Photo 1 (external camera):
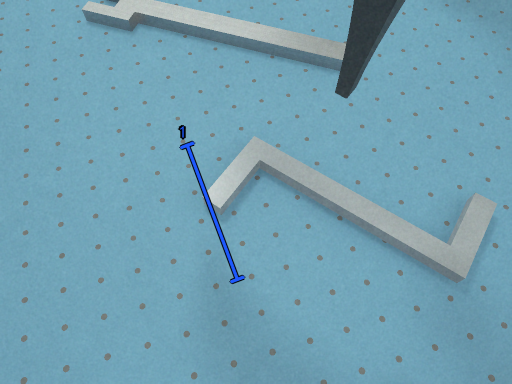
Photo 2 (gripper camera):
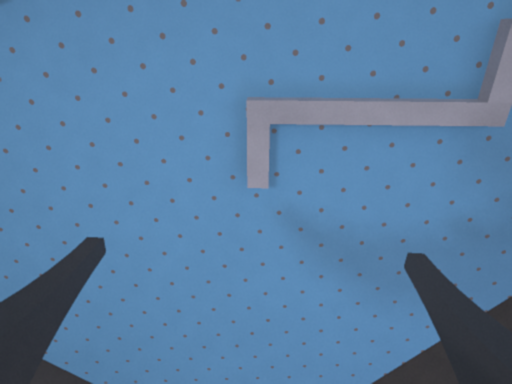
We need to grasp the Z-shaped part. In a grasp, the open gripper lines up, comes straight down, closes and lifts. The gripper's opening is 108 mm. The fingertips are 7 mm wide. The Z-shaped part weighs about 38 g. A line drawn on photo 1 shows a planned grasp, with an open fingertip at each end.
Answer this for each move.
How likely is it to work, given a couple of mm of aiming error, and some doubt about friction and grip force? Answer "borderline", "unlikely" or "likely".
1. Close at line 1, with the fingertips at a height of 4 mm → unlikely
